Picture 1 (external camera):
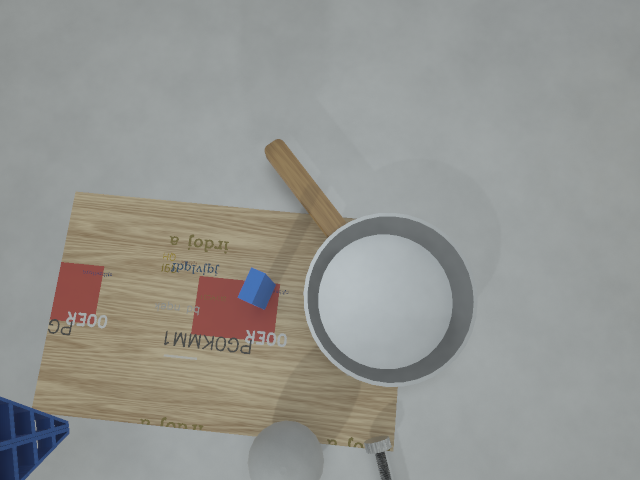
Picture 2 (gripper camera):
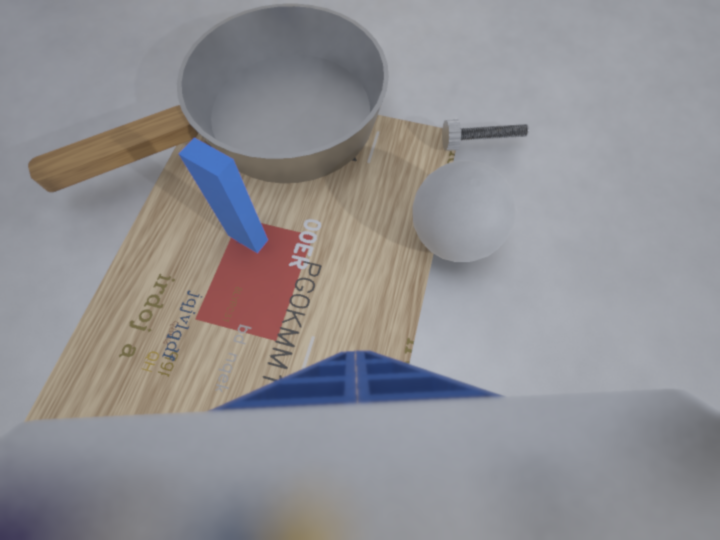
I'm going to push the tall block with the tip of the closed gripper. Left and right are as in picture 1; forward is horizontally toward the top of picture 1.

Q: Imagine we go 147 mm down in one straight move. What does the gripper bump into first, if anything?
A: Nothing
